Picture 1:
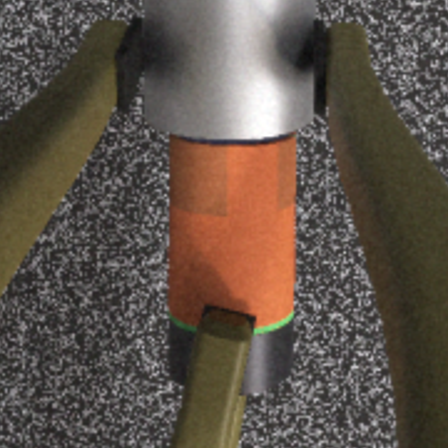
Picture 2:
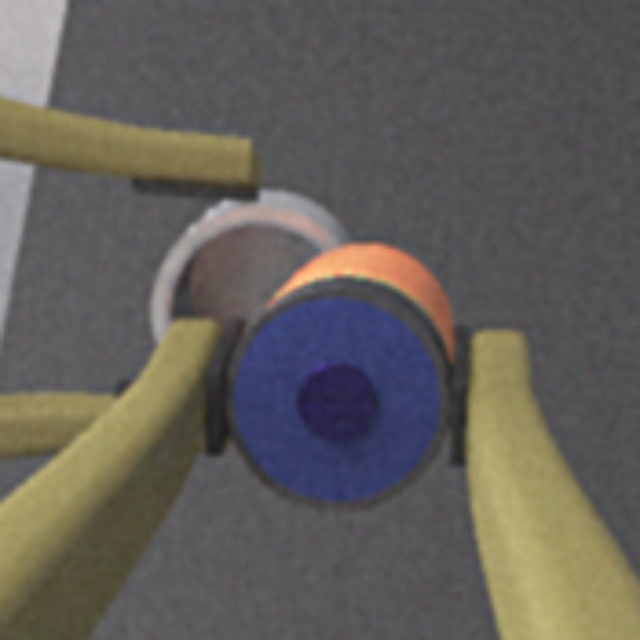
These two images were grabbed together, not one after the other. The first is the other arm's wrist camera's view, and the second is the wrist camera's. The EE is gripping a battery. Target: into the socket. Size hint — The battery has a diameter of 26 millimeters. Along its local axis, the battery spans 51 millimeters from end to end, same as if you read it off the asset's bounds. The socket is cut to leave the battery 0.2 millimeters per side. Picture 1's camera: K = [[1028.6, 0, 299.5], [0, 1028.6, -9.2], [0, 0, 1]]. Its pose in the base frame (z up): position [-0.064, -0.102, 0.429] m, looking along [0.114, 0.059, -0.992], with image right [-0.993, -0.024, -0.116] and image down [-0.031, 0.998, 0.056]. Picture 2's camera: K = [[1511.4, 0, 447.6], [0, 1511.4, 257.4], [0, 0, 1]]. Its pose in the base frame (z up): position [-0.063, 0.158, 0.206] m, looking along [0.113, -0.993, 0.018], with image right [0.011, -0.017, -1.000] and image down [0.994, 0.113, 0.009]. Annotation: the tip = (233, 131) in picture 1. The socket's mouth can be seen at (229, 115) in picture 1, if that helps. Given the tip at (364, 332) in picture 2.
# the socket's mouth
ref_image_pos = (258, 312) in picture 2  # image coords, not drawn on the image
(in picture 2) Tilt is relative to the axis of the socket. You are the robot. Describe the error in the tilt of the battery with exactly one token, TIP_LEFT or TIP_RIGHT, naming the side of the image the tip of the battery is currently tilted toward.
TIP_RIGHT

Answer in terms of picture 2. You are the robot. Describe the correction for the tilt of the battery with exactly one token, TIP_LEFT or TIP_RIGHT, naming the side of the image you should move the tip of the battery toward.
TIP_LEFT

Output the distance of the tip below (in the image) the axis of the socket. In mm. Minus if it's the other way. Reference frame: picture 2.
2.0

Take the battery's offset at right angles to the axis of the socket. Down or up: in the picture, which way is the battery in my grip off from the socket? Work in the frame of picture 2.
down

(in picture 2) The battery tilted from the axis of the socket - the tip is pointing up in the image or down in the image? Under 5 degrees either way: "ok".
ok

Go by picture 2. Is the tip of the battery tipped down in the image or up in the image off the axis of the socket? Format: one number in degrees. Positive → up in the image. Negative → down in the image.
0
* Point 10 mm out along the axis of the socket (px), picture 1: (229, 166)
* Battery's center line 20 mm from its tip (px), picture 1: (232, 227)
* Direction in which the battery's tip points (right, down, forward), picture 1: [0.01, -1.00, -0.07]
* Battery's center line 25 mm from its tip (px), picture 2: (352, 362)
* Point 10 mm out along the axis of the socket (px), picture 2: (254, 322)
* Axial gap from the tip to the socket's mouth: 7.8 mm
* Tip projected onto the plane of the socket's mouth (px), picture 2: (364, 324)
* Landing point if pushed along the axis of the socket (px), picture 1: (233, 94)
